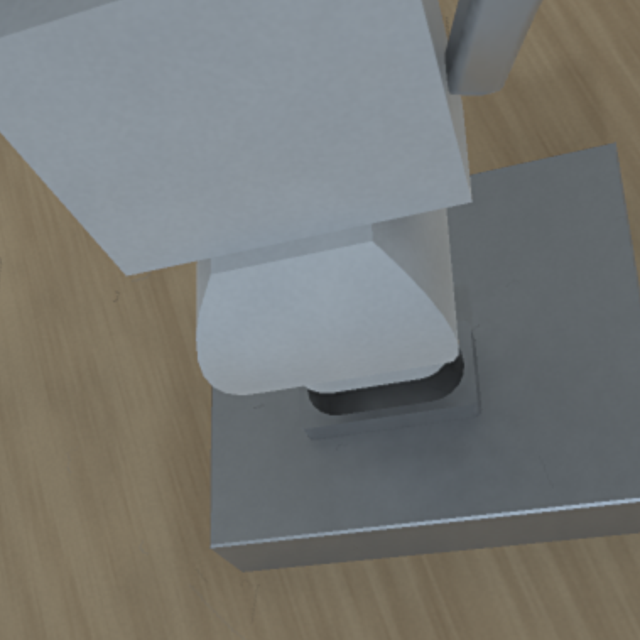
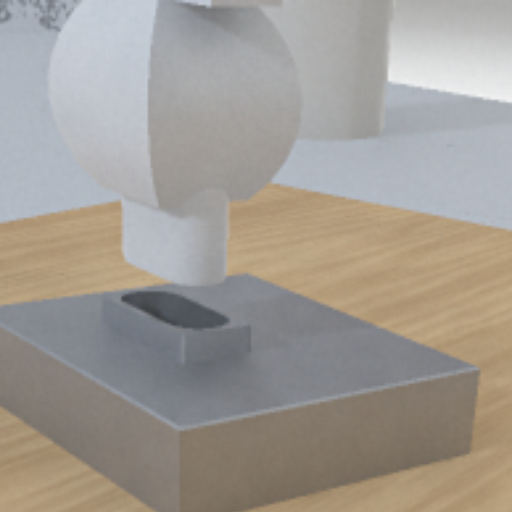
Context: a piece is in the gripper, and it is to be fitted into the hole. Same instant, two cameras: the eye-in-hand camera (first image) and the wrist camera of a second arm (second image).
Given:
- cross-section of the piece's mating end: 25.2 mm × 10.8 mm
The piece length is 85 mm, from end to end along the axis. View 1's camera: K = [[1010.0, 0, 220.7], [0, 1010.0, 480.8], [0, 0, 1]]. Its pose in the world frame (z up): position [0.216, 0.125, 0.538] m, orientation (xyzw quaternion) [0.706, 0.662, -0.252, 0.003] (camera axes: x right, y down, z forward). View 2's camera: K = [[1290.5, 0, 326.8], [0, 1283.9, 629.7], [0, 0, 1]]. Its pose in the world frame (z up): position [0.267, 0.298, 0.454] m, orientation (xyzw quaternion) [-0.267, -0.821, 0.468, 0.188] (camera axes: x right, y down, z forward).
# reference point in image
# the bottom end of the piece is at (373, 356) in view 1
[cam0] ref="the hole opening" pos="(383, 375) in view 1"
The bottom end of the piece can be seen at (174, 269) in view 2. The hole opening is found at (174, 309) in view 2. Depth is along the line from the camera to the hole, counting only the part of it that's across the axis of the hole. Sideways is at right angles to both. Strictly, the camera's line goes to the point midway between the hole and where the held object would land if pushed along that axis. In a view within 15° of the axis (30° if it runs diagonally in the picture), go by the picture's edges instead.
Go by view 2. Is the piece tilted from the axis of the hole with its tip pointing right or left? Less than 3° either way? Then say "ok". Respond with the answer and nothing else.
ok
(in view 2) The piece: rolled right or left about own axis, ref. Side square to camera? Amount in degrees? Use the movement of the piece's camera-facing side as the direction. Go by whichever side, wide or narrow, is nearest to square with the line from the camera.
32° right
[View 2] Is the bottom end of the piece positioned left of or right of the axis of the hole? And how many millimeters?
0.1 mm left
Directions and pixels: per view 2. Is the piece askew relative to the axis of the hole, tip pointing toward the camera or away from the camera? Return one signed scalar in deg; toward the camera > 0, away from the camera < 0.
0
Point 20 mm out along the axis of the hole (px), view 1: (354, 318)
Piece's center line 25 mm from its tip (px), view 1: (332, 278)
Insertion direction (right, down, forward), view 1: [0.36, 0.33, 0.87]
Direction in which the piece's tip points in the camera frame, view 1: [0.36, 0.33, 0.87]
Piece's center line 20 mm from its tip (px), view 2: (173, 154)
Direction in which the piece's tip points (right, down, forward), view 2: [-0.06, 0.87, 0.49]
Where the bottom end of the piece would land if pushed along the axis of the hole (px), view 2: (174, 309)
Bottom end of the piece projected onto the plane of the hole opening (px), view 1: (383, 376)
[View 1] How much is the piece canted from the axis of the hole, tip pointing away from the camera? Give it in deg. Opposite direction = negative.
0
